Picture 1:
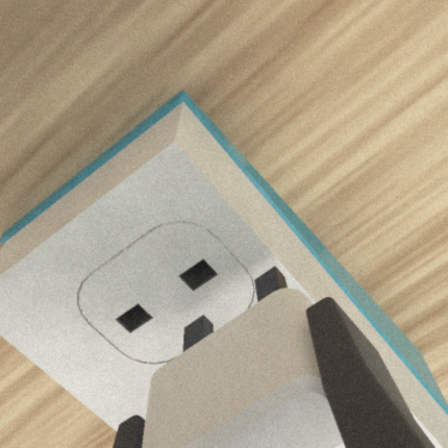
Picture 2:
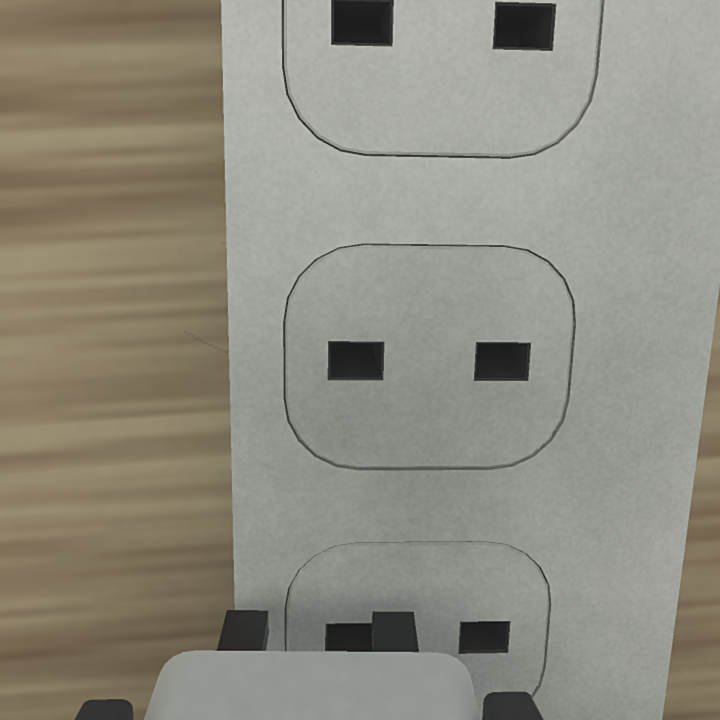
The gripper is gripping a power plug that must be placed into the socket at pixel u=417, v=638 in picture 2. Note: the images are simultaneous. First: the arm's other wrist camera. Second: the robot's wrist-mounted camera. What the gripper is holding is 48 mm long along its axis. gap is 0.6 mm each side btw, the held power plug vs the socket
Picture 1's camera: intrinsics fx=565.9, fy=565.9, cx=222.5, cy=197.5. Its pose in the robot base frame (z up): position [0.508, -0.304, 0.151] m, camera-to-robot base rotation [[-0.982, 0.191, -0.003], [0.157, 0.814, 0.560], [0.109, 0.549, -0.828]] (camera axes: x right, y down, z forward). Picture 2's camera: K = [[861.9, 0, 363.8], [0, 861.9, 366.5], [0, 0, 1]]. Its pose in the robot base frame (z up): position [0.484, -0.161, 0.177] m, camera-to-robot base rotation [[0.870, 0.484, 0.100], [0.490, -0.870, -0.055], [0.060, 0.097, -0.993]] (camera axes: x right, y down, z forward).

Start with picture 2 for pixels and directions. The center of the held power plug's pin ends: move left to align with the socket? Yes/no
No
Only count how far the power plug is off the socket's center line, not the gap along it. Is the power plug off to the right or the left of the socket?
It's off to the left.
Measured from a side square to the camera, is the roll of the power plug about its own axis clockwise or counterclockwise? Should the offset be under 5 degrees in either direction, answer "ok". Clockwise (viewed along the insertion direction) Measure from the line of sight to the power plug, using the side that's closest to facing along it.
ok
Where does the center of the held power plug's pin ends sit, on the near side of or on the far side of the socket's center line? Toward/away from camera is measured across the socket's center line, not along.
Near side
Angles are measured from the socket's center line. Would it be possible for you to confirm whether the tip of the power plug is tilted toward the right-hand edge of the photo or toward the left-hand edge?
It is tilted toward the right-hand edge.
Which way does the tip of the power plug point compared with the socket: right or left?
Right
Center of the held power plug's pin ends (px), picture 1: (233, 301)
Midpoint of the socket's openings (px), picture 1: (165, 297)
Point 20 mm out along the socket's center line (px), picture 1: (157, 349)
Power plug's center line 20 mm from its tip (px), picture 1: (238, 355)
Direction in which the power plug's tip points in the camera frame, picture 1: [-0.03, -0.41, 0.91]
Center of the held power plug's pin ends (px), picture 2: (320, 620)
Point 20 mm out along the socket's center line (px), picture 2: (434, 719)
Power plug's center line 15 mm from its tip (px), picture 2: (317, 681)
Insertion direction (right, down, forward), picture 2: [-0.06, -0.27, 0.96]
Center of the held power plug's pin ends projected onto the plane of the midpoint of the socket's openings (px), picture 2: (320, 596)
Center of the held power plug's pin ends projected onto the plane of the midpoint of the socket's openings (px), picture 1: (232, 285)
